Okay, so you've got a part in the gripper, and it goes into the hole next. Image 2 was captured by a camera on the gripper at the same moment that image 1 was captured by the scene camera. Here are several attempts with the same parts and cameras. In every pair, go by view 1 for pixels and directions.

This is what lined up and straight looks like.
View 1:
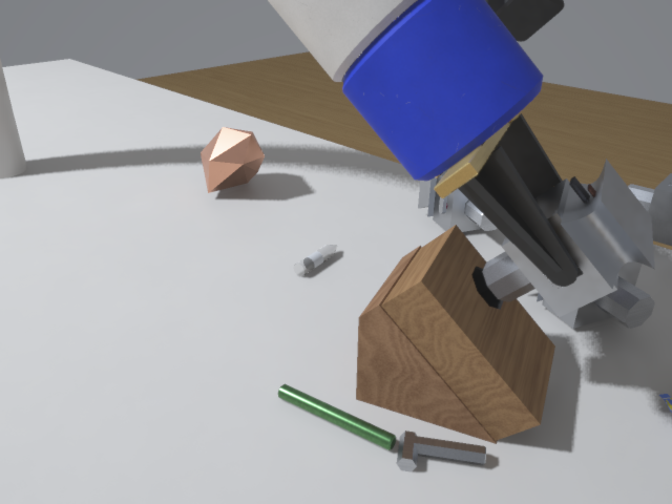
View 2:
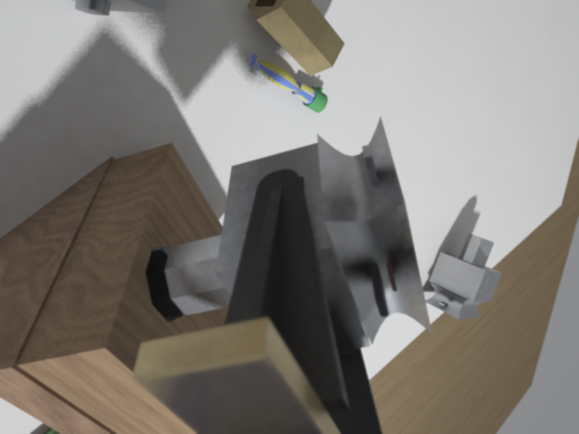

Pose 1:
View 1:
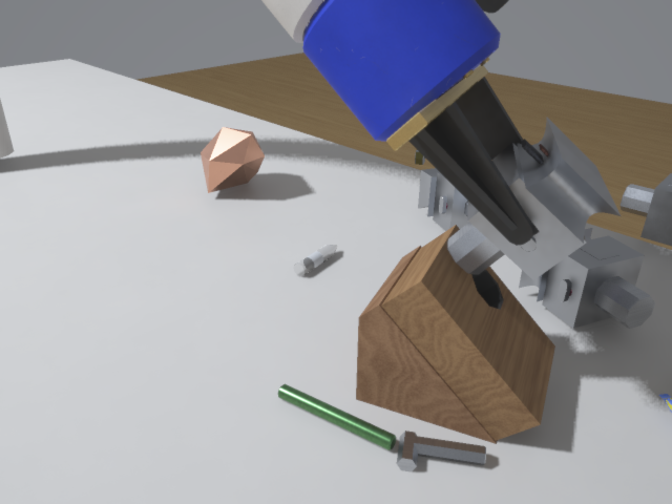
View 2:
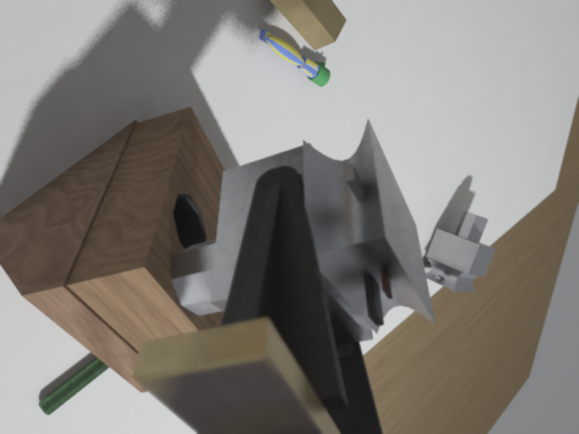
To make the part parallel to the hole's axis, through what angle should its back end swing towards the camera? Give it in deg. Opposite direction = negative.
5

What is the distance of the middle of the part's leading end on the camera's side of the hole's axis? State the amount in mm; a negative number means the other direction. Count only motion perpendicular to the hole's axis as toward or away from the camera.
11.1

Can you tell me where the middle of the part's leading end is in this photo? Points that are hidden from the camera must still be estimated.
(462, 257)
